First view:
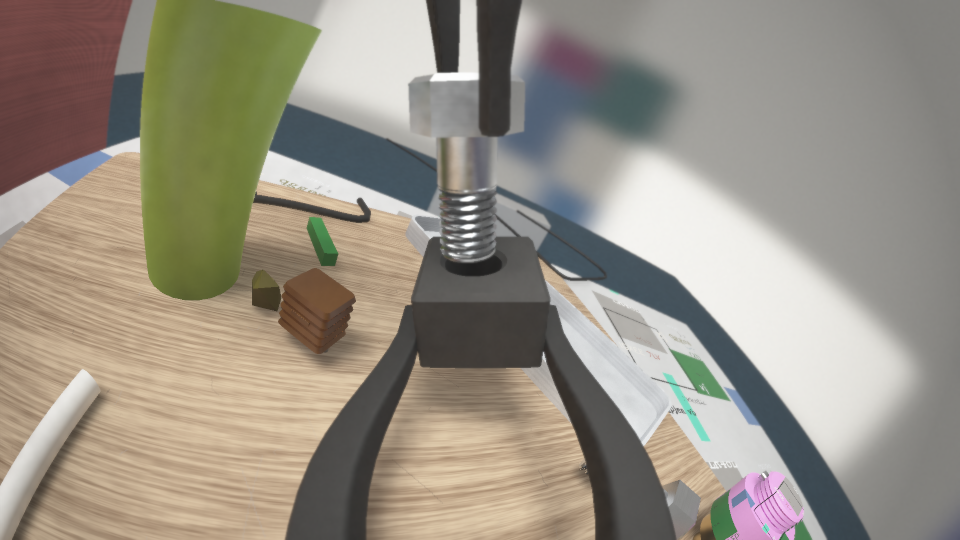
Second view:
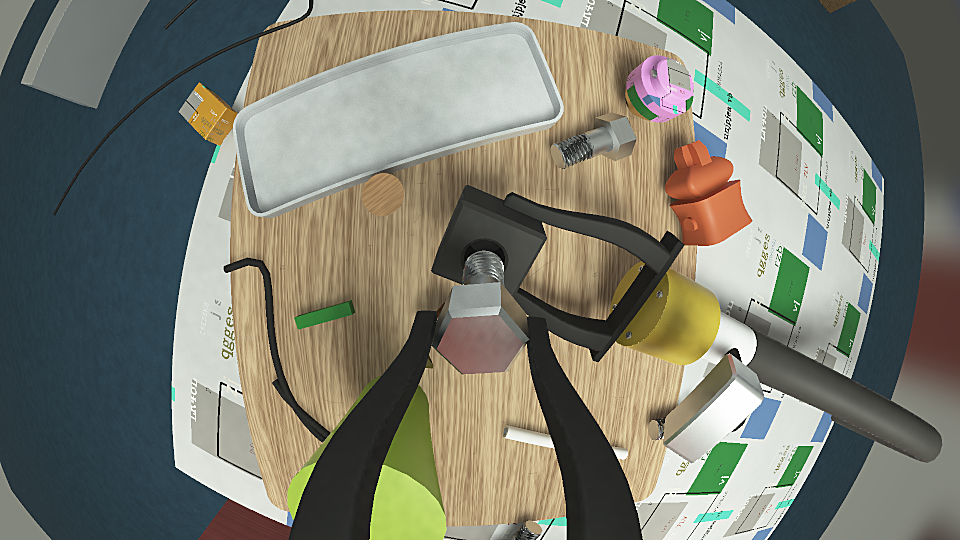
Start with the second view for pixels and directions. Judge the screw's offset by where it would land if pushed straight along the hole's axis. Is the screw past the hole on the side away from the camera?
Yes
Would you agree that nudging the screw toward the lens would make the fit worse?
No
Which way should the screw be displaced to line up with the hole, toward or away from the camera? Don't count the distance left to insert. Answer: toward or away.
toward
